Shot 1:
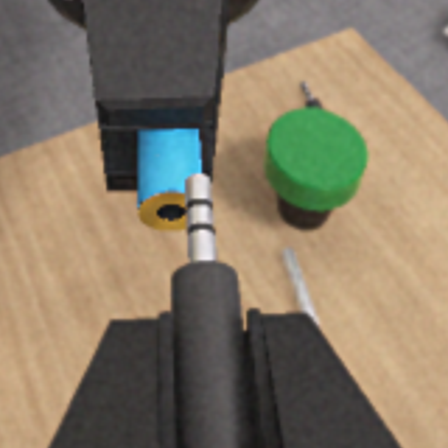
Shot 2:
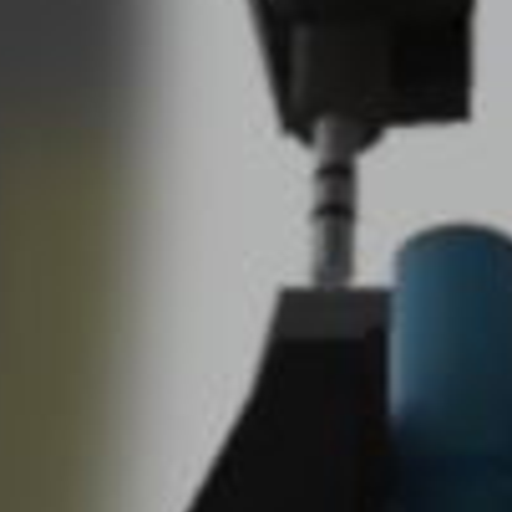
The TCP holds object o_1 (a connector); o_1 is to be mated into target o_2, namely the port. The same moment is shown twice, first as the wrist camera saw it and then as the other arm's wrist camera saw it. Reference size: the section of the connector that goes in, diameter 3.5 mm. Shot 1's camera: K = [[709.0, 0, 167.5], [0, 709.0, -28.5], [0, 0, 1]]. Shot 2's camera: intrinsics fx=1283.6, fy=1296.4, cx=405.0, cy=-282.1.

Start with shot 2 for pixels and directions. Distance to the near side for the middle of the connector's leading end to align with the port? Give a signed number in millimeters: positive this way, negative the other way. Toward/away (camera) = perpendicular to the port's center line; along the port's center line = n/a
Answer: 3.7
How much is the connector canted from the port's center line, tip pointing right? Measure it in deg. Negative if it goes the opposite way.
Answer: 0
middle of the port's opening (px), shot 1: (171, 212)
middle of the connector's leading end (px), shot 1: (197, 178)
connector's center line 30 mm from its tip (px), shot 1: (215, 431)
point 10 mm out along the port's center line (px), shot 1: (173, 278)
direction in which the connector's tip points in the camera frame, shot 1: [-0.03, -0.61, 0.79]
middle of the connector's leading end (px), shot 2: (329, 280)
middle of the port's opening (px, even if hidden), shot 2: (460, 267)
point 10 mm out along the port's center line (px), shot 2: (456, 149)
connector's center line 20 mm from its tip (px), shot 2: (341, 67)
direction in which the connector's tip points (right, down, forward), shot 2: [0.00, 0.54, -0.84]
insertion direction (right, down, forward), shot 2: [0.00, 0.54, -0.84]
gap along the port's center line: 1.3 mm
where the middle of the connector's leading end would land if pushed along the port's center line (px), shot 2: (328, 298)
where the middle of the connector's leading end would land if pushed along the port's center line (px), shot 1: (196, 170)
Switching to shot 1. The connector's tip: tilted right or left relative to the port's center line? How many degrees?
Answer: 0 deg
